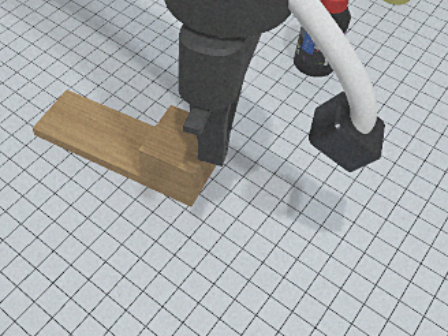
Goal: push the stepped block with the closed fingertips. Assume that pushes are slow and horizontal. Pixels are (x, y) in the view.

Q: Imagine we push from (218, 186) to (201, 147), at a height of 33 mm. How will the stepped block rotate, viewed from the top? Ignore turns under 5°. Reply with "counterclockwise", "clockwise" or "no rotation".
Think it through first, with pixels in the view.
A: In the view, it goes mostly up.
The center of mass is at (153, 148). Projected to the push's height, it's at (152, 136).
The push's line passes right of the center of mass.
Pushing up, right of the center of mass, turns it counterclockwise.
Answer: counterclockwise
